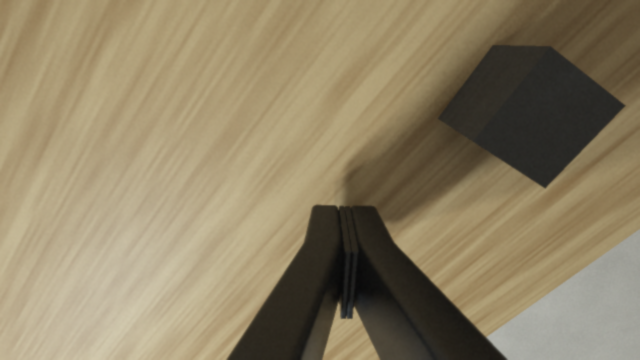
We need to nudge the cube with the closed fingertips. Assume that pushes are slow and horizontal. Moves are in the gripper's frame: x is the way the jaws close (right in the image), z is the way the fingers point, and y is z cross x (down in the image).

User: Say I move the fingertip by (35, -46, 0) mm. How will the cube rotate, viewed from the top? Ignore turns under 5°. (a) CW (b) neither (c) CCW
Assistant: a

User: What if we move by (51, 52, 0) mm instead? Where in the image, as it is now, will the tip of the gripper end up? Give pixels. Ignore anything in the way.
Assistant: (457, 343)

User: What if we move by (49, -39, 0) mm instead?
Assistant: (512, 128)

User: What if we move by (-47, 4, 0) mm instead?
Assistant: (207, 241)
